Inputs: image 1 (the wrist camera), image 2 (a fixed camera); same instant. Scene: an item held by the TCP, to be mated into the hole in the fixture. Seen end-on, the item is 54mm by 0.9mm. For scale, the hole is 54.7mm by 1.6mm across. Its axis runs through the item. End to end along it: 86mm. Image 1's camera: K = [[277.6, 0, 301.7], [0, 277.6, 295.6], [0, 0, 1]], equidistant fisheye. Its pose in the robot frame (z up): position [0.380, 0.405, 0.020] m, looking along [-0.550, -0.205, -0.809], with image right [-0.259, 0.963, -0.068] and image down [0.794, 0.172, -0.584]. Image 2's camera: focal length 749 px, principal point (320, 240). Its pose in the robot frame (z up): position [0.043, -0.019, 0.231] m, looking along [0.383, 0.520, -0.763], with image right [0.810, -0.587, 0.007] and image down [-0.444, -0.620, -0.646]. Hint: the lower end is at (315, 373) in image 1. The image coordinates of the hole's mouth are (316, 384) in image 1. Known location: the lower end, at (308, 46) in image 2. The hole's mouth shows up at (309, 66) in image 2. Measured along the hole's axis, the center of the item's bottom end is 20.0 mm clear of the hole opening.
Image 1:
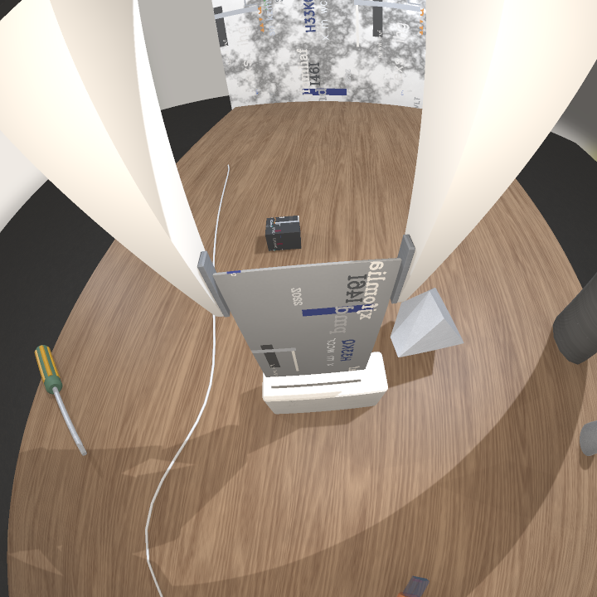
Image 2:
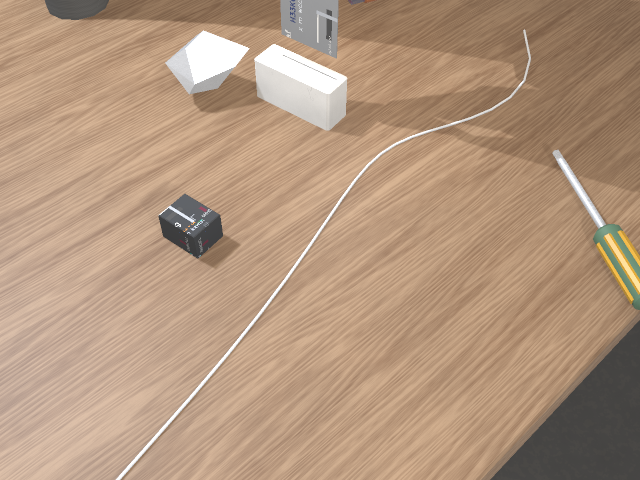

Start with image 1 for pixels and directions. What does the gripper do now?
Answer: It's lined up and straight, so push it straight in.

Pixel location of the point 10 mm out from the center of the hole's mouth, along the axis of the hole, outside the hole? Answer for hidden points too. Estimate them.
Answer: (315, 379)

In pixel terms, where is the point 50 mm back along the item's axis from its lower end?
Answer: (312, 328)

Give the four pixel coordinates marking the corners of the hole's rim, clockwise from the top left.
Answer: (272, 386), (359, 379), (359, 381), (272, 388)

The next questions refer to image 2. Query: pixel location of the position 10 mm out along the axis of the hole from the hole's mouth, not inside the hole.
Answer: (309, 56)

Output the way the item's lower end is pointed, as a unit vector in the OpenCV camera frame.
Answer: [-0.01, 0.65, 0.76]

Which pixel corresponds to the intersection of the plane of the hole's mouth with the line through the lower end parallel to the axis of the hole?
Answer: (308, 66)

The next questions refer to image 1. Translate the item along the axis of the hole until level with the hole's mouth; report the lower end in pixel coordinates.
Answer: (316, 384)

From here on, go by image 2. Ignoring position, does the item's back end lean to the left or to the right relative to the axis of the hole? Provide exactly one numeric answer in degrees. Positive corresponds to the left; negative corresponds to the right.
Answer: 0.0
